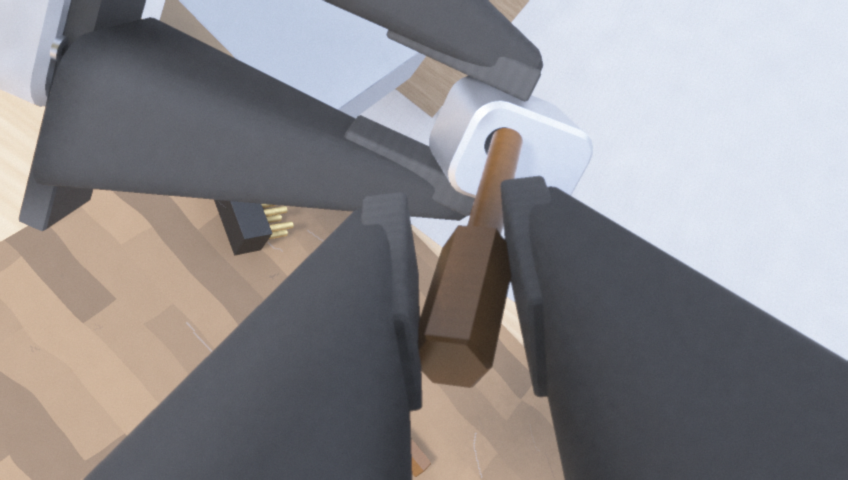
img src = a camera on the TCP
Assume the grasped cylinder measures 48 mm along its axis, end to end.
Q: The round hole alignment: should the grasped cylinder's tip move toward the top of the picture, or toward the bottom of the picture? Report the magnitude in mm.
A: 3.9 mm down
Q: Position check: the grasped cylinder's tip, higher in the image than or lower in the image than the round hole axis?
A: higher
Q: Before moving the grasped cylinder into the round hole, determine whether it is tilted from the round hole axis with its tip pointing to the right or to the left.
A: right
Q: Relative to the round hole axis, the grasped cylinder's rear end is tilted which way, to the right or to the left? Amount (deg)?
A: 26 deg left
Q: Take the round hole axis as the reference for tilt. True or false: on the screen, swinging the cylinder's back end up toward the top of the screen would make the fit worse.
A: False
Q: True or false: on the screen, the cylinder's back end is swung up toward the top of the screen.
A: False
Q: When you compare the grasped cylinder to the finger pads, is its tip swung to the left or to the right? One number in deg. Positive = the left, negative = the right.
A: -16
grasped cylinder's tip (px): [507, 140]
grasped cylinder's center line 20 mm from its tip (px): [487, 217]
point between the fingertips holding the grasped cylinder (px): [457, 228]
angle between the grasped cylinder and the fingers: 18 deg
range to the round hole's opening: 13.9 cm
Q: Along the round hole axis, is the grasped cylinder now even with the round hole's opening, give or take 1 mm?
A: no
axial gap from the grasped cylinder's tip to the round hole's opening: 7.6 mm
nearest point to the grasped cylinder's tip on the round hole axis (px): [515, 161]
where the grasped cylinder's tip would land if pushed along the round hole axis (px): [493, 124]
